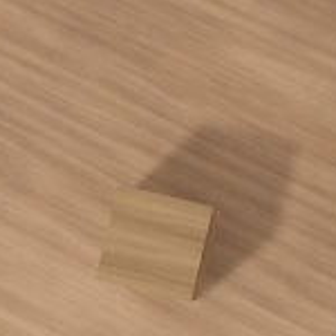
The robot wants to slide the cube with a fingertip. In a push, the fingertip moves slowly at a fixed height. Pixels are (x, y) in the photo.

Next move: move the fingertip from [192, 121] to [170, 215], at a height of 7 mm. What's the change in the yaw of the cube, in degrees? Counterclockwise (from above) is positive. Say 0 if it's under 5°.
0
